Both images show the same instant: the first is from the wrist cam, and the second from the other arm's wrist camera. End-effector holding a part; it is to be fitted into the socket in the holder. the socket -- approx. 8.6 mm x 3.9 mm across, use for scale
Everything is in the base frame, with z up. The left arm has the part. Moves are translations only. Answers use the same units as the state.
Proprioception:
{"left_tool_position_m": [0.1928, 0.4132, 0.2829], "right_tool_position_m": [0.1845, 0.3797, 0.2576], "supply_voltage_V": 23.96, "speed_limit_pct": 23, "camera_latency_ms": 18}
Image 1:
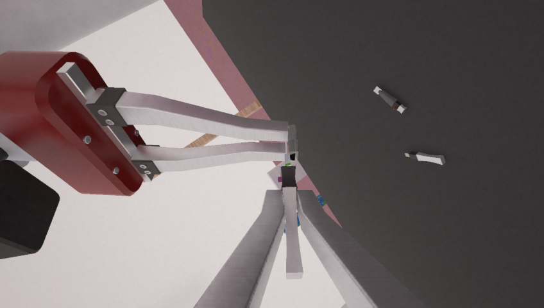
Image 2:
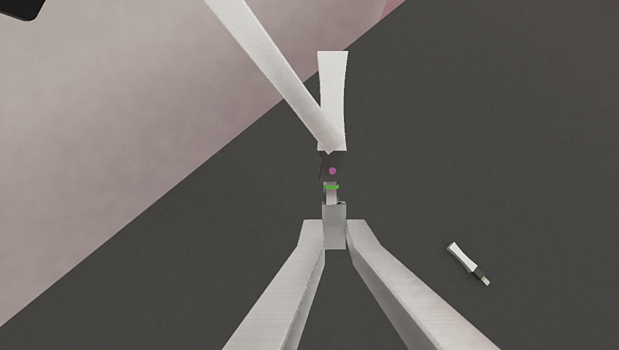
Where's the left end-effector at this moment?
[0.1928, 0.4132, 0.2829]
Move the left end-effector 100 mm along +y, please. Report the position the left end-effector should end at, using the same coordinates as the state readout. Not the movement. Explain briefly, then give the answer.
Now at [0.1928, 0.4132, 0.2829]
Move by [0.0000, 0.1000, 0.0000]
x: 0.1928 + 0.0000 = 0.1928
y: 0.4132 + 0.1000 = 0.5132
z: 0.2829 + 0.0000 = 0.2829
So: [0.1928, 0.5132, 0.2829]
